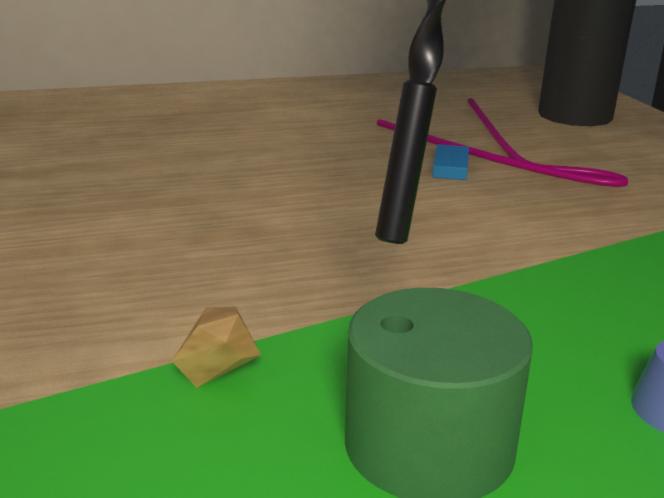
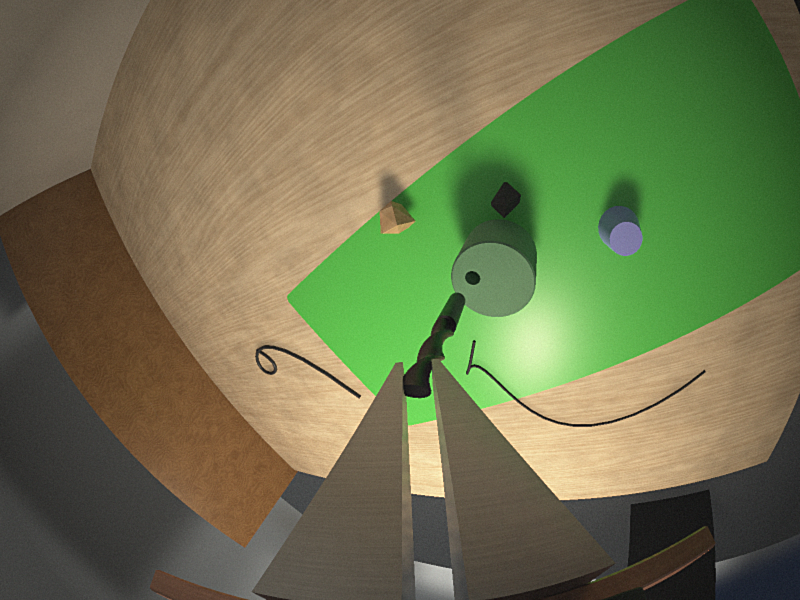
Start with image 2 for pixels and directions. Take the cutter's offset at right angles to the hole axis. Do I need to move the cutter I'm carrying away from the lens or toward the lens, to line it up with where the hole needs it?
I need to move it toward the lens.
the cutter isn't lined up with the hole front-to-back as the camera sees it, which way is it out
back, away from the camera
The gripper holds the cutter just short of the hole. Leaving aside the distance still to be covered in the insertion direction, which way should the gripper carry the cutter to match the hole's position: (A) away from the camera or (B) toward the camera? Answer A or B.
B
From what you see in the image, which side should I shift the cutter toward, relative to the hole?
The right
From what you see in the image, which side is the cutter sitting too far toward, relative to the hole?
The left
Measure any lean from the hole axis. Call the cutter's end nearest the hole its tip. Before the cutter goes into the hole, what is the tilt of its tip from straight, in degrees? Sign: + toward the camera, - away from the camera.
-19°
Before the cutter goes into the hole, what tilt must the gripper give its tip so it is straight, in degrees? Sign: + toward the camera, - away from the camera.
+19°
